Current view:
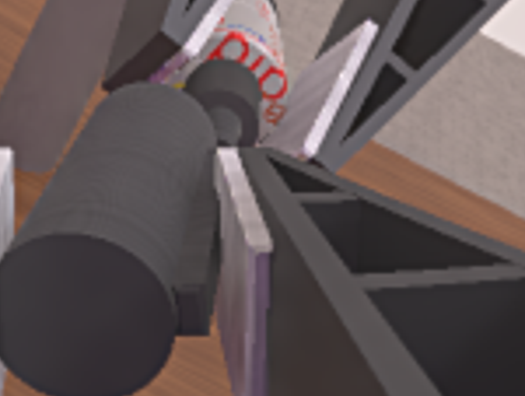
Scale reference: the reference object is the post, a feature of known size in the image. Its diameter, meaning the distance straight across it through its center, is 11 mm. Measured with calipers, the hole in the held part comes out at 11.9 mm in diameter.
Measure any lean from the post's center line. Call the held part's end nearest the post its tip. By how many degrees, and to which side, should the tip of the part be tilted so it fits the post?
3° to the left

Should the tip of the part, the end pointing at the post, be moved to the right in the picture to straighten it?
No

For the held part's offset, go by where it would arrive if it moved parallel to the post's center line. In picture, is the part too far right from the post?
No

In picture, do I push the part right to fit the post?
Yes

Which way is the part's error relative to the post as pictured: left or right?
Left
